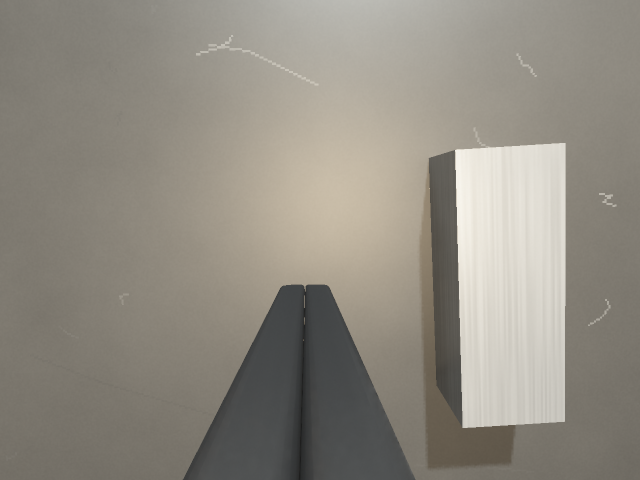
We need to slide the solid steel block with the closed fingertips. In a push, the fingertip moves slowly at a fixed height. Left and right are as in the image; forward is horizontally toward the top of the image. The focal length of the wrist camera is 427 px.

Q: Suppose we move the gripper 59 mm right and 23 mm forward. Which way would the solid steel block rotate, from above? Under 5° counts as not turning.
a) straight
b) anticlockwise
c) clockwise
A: c

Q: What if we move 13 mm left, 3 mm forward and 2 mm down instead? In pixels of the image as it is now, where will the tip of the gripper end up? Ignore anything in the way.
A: (259, 278)
